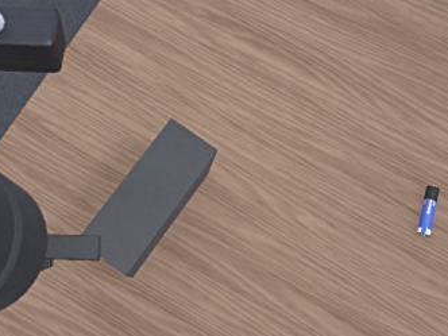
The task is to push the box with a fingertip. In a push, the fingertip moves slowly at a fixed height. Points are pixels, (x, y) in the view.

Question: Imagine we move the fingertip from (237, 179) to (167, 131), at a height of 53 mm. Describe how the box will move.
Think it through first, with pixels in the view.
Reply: In the view, it goes mostly left.
The center of mass is at (150, 203).
The push's line passes above the center of mass.
Pushing left, above the center of mass, turns it counterclockwise.
Answer: It slides, and turns counterclockwise by about 35° (seen from above).
